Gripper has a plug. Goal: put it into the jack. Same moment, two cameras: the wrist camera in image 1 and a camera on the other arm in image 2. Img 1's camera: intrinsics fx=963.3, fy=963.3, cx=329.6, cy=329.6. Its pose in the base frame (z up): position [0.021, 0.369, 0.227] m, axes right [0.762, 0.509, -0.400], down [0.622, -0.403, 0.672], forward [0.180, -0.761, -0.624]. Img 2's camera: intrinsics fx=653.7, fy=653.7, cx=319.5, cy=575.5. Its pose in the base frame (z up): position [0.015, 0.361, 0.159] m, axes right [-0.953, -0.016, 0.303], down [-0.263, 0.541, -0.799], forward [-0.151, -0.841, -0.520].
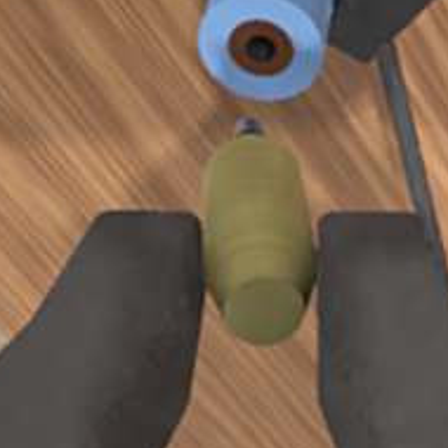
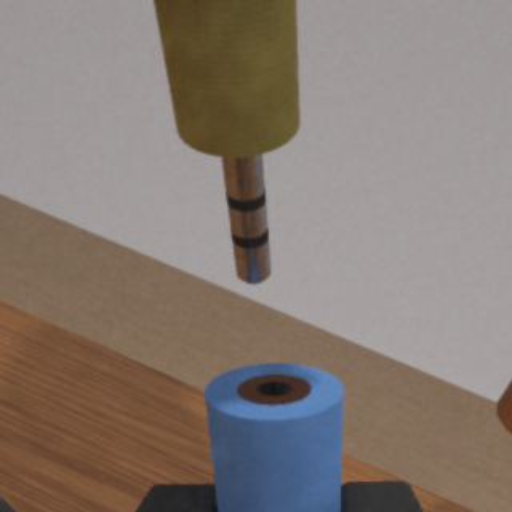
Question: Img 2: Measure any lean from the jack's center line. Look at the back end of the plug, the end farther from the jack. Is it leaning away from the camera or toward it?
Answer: Toward it
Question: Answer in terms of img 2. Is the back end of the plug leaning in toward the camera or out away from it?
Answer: toward
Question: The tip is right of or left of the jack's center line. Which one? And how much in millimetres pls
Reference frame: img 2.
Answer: left, 1 mm
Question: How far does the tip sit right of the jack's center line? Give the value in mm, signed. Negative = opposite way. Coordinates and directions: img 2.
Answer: -1
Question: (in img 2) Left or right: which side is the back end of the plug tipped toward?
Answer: Left
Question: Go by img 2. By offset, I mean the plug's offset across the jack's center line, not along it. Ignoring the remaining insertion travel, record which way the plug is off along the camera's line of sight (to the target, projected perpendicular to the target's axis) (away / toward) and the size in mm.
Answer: Away, 3 mm
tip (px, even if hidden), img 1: [248, 130]
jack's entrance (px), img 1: [260, 48]
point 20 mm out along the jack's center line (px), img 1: [233, 162]
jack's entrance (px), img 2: [274, 389]
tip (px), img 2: [254, 276]
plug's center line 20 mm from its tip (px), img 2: [229, 34]
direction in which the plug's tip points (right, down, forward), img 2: [0.01, 0.49, 0.87]
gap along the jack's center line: 10 mm
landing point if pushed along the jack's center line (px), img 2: [260, 377]
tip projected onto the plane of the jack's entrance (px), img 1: [261, 74]
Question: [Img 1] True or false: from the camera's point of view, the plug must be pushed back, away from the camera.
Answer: False
